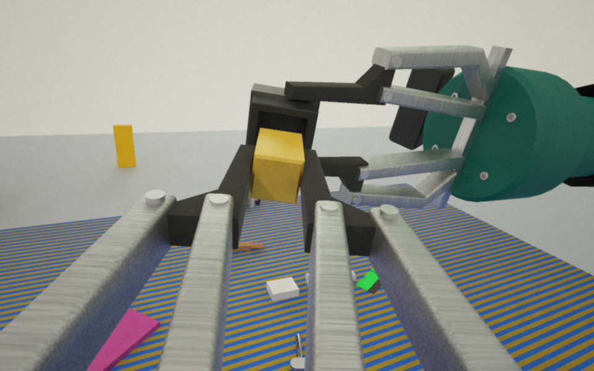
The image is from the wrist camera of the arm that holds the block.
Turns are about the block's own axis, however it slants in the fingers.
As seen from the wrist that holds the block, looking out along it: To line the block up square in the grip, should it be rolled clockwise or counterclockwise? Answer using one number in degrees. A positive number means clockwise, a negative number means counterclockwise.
-4.4
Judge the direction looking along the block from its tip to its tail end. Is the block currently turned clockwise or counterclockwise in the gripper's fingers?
Counterclockwise
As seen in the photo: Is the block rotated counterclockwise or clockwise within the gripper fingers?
Clockwise
